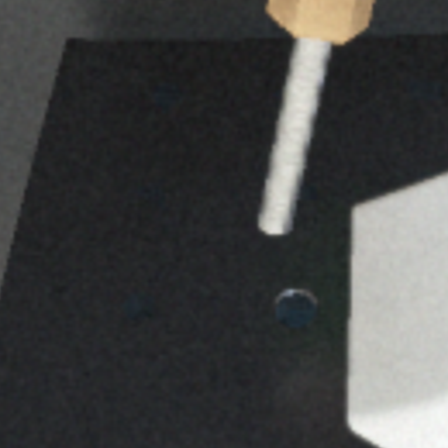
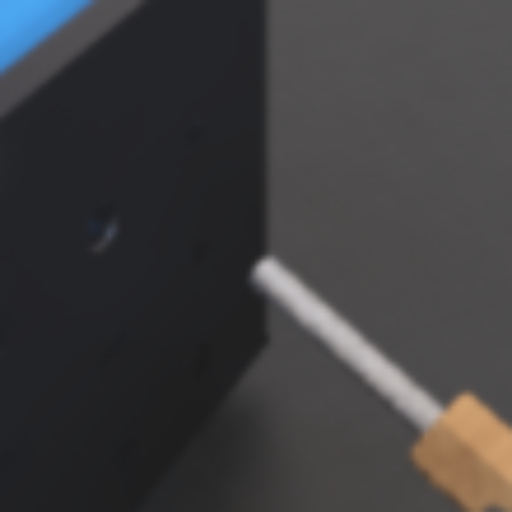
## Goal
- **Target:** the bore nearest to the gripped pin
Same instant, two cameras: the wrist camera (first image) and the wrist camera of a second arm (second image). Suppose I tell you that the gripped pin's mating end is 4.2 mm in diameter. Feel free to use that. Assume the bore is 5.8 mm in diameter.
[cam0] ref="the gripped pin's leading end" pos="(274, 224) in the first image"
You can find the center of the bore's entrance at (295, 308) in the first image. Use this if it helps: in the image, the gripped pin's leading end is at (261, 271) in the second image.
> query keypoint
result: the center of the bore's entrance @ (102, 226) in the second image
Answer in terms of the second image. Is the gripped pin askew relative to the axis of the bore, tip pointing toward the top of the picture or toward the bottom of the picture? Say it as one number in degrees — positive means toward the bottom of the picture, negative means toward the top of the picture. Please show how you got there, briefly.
Tip at (261, 271)
30 mm back along its center line: (445, 434)
If it were straight, that would be at (489, 351)
The difference has a component of 94.1 px toward the bottom of the picture
At about 8.63 px/mm, that's 94.1 / 8.63 = 10.9 mm
Its tail end leans asin(10.9 / 30) = 21° that way, so its tip points toward the top of the picture
So: -21
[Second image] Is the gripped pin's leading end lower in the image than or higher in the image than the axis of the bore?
Higher
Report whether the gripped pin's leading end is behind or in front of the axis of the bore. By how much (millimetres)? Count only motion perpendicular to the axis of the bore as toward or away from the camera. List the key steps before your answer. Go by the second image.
The second image: tip at (261, 271), bore at (102, 226)
The first image: tip at (274, 224), bore at (295, 308)
Let g be the gap along the axis, d the offset away from the second image's camera, and s the offset downward in the second image
s ≈ -1.3 mm
In the second image it looks 20.3 mm out along the axis: 0.88 g + 0.47 d = 20.3
In the first image it looks -1.9 mm across the axis (right is positive): -0.67 d + 0.75 s = -1.9
Solving: g = 22.3 mm, d = 1.4 mm
So: 1.4 mm behind
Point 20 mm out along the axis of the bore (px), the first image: (290, 234)
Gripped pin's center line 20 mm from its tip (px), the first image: (302, 89)
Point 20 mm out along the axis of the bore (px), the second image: (237, 274)
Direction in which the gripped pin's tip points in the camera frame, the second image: [-0.72, -0.62, 0.32]
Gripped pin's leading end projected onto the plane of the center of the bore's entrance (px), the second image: (110, 218)
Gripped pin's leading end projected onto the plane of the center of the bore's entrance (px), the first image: (282, 308)
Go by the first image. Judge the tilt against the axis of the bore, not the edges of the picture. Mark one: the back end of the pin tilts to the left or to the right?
right
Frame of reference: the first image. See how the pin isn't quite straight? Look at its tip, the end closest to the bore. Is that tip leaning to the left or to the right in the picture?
Left
